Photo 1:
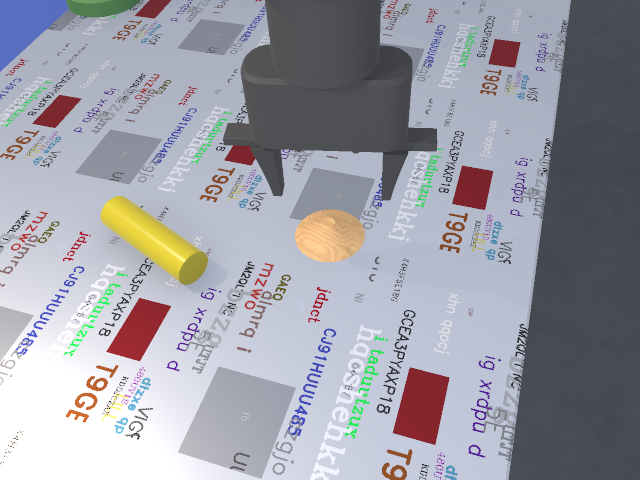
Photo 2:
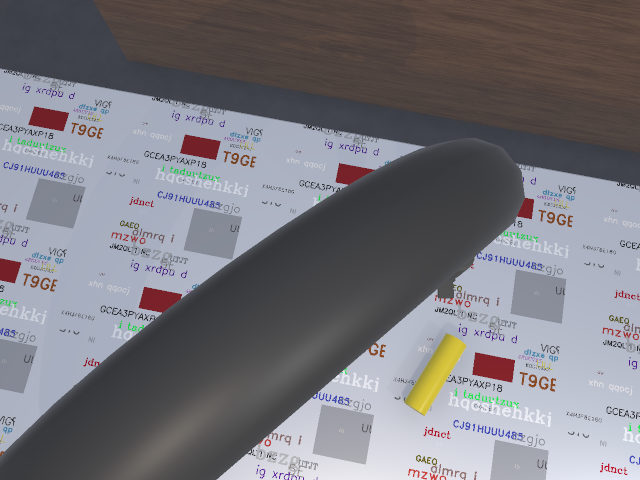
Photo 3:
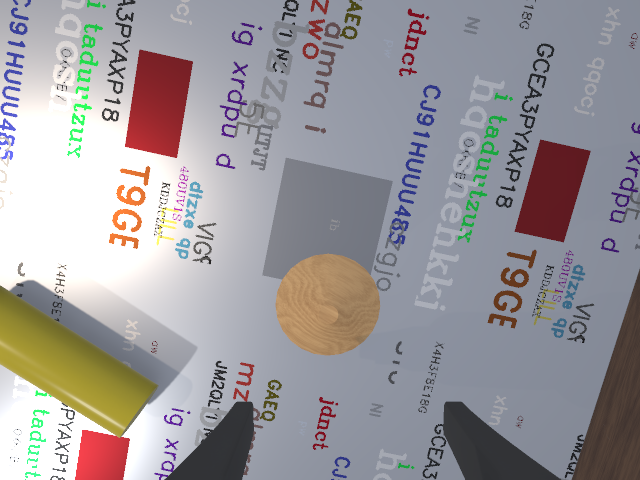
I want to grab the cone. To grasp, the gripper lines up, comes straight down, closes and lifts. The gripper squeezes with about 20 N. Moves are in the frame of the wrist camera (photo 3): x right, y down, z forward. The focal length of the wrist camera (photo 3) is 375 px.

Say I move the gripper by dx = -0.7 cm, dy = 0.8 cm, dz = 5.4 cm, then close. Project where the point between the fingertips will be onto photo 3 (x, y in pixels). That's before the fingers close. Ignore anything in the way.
(326, 380)

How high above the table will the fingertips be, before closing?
1.3 cm

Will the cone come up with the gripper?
No

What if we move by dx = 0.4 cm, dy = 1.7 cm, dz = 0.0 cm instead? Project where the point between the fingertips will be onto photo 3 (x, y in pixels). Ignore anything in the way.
(361, 465)

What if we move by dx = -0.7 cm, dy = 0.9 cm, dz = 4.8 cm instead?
(326, 388)

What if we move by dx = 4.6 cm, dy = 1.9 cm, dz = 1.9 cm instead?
(461, 443)
